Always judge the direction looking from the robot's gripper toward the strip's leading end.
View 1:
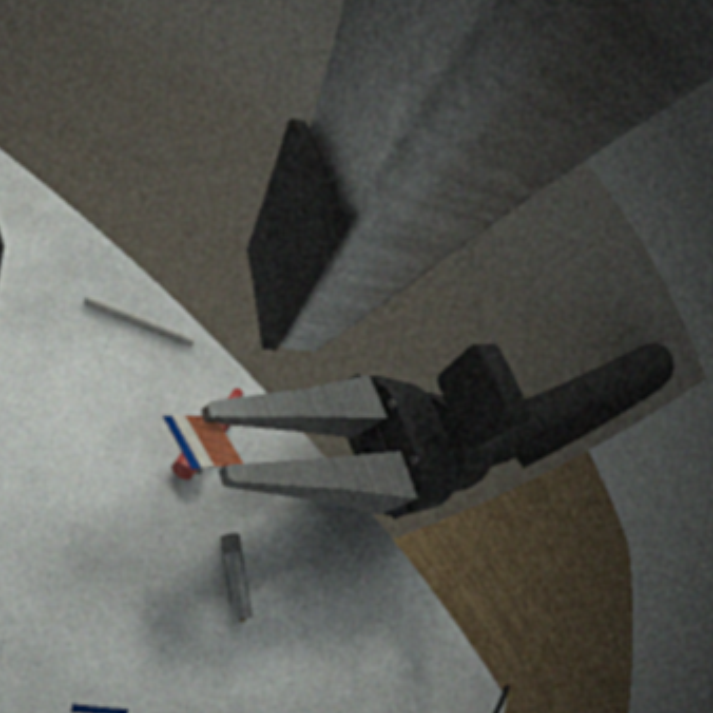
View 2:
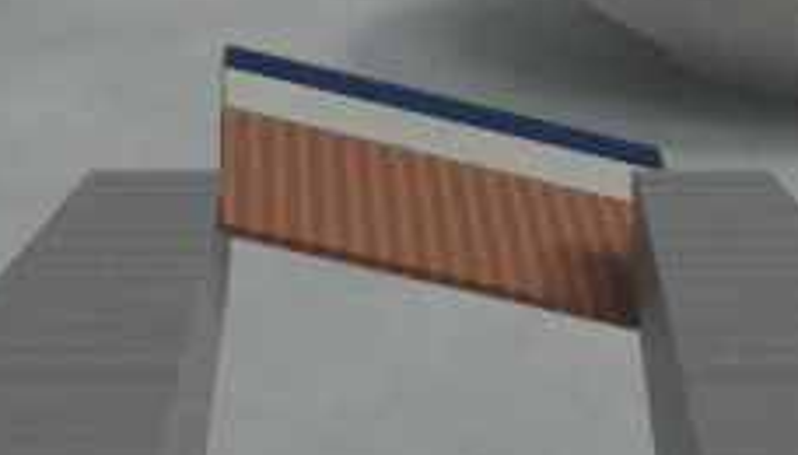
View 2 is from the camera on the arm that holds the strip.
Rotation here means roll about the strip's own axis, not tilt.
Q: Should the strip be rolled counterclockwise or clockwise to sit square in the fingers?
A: Counterclockwise
